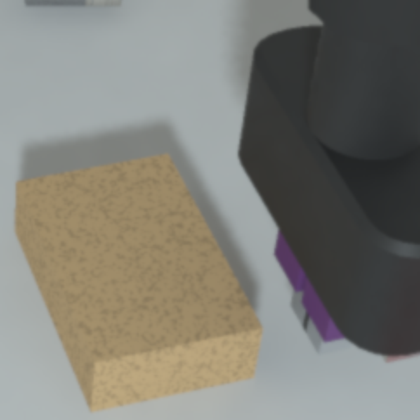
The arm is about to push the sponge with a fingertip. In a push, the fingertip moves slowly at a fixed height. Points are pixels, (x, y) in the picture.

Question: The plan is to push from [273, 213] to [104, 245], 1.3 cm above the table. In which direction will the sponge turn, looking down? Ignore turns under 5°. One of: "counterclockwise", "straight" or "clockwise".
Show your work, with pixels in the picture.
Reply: In the picture, it goes mostly left.
The center of mass is at [131, 276]. Projected to the push's height, it's at [130, 280].
The push's line passes above the center of mass.
Pushing left, above the center of mass, turns it counterclockwise.
Answer: counterclockwise
